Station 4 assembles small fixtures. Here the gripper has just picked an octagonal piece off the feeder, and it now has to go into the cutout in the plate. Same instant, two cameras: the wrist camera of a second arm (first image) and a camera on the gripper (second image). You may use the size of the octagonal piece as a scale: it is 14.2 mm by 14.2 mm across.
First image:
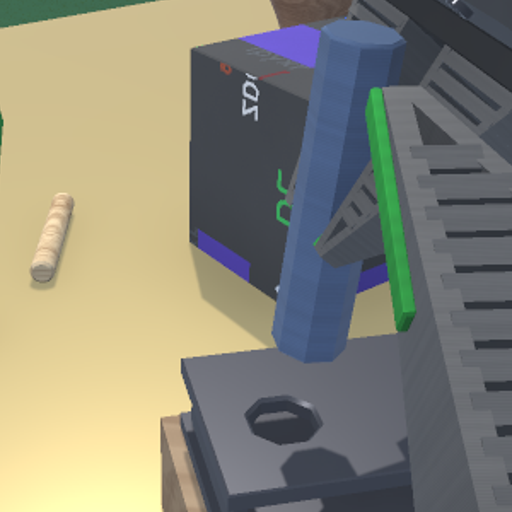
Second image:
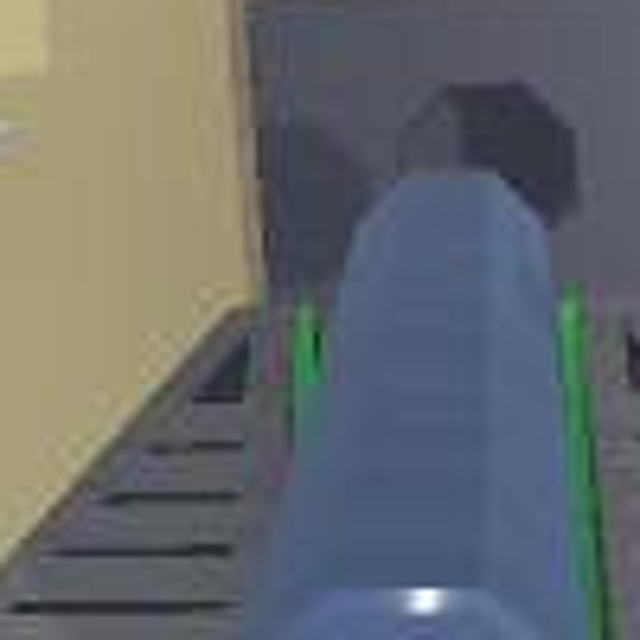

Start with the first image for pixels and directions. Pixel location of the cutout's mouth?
(283, 419)
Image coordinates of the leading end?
(307, 343)
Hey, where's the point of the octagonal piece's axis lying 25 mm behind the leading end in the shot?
(326, 238)
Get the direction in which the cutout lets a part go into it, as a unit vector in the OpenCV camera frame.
[-0.01, 0.92, 0.39]
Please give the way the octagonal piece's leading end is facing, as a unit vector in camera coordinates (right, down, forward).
[-0.10, 0.91, 0.41]
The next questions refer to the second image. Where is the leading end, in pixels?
(451, 257)
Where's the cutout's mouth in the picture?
(487, 172)
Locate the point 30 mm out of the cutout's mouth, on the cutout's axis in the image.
(502, 235)
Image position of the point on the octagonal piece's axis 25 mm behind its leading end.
(442, 372)
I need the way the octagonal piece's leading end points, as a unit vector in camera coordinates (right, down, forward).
[0.03, -0.36, 0.93]
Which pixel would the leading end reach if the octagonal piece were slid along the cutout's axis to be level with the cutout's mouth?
(448, 208)
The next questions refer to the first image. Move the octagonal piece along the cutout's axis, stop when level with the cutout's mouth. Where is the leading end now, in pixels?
(302, 427)
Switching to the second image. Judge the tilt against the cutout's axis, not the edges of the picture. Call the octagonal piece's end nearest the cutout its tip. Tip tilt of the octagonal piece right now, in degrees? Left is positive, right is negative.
-2°
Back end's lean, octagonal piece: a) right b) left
b
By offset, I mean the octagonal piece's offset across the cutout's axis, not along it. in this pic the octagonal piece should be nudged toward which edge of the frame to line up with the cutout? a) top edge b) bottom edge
a
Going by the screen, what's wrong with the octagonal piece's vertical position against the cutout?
It's low
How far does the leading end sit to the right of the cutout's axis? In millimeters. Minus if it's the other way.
-3
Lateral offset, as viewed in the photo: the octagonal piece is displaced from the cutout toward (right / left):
Left
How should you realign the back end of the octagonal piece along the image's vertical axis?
Tilt it up
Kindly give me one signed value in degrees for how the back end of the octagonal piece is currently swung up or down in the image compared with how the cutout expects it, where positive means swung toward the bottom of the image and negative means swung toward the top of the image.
+5°
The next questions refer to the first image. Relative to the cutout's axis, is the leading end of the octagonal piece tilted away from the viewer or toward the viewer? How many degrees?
Away, 1 degree
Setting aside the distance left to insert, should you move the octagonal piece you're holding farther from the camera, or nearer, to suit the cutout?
Farther
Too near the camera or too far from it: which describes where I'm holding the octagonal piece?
Too near the camera.
